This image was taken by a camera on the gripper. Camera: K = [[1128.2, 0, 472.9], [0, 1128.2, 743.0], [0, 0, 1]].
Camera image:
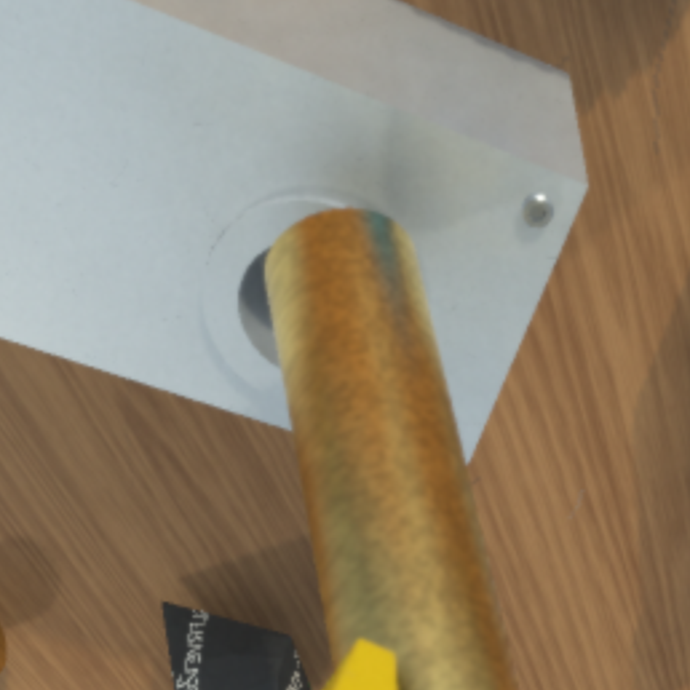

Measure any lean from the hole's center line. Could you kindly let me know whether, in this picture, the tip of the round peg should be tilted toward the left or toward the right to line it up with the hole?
The tip should be tilted toward the right.
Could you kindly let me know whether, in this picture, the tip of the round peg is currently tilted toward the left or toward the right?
The tip is tilted toward the left.
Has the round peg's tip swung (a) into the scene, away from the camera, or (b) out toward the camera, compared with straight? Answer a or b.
b
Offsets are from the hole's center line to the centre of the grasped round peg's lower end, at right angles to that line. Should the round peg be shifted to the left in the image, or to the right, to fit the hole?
It should be shifted to the left.
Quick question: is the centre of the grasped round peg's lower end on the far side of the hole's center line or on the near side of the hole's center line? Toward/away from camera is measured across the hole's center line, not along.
near side
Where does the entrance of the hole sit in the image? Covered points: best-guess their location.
(310, 311)
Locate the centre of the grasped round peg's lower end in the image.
(341, 269)
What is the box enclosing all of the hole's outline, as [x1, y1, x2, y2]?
[237, 238, 383, 378]
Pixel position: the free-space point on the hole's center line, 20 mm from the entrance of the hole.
(296, 379)
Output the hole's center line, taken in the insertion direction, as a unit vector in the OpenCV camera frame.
[0.00, -0.73, 0.68]
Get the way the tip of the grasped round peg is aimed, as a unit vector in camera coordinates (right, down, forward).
[-0.20, -0.92, 0.34]
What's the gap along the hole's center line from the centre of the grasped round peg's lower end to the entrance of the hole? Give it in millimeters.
11.9 mm
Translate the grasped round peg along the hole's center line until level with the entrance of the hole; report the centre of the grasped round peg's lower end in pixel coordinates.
(348, 232)
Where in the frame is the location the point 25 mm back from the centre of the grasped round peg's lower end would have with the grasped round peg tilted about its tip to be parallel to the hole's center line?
(324, 361)
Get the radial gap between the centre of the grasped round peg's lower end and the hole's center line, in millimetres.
13.5
